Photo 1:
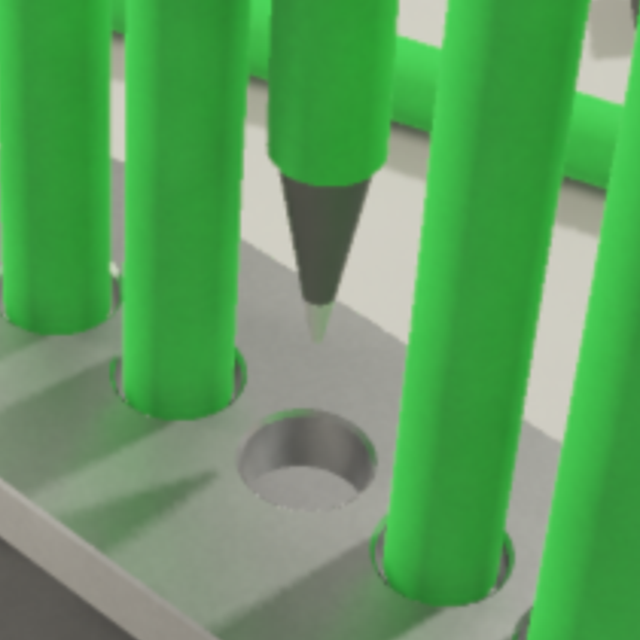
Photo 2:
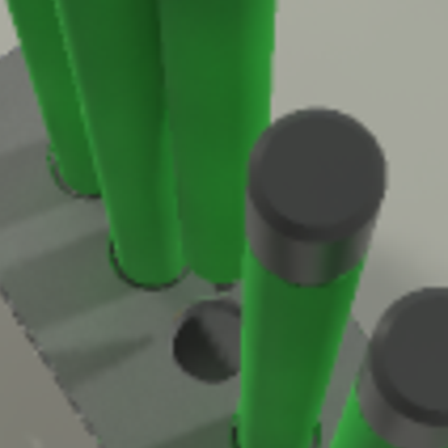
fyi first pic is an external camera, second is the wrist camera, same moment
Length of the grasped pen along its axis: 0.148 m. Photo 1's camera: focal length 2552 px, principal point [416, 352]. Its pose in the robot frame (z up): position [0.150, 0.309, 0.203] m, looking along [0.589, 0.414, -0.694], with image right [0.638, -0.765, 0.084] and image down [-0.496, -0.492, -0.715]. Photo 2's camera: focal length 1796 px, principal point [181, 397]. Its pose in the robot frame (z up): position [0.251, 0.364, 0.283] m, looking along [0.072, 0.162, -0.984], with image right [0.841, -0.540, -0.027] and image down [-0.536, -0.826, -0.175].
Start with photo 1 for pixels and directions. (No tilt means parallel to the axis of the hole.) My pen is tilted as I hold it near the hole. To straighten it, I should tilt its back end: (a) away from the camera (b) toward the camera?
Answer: b
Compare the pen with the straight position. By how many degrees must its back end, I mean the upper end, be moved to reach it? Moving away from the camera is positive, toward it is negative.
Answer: -3°
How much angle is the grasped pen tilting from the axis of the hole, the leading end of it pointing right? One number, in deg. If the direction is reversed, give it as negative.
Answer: +1
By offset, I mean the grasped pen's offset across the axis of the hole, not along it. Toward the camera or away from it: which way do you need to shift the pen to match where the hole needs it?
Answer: Toward
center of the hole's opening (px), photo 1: [306, 459]
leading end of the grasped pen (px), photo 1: [316, 339]
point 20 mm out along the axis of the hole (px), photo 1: [319, 301]
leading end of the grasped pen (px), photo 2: [223, 292]
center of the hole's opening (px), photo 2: [213, 339]
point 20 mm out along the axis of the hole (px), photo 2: [211, 308]
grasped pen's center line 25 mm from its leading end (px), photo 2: [222, 235]
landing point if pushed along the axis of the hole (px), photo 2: [223, 310]
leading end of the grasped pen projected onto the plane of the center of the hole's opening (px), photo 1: [310, 423]
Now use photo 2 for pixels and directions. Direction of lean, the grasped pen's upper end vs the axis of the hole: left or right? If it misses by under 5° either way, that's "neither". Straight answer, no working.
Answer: neither
